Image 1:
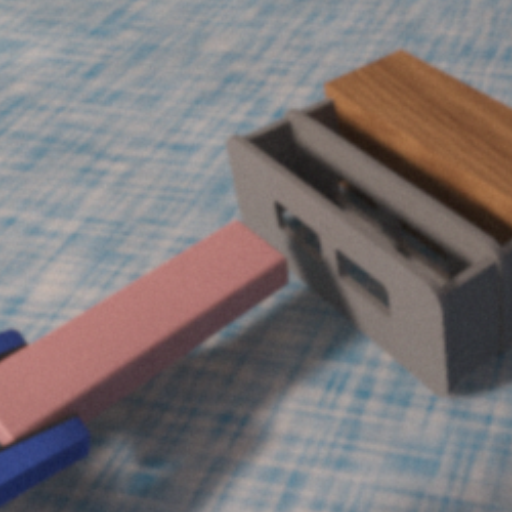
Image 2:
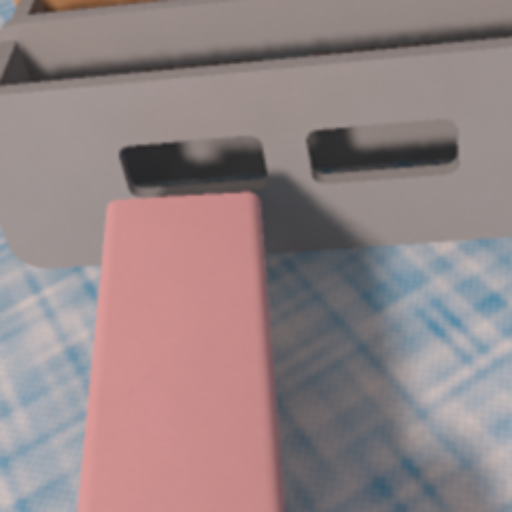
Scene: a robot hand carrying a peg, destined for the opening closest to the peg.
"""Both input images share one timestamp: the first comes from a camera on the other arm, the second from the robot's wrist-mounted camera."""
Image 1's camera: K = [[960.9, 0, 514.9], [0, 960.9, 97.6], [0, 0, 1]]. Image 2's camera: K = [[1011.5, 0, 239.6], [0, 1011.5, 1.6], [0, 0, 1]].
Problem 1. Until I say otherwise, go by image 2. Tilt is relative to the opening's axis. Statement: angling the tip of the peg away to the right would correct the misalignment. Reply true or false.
true

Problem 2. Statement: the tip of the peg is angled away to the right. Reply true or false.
false

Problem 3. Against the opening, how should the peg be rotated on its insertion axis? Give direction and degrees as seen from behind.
Anticlockwise 7°

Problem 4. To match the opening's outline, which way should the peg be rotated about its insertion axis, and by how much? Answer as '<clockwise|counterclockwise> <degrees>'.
counterclockwise 7
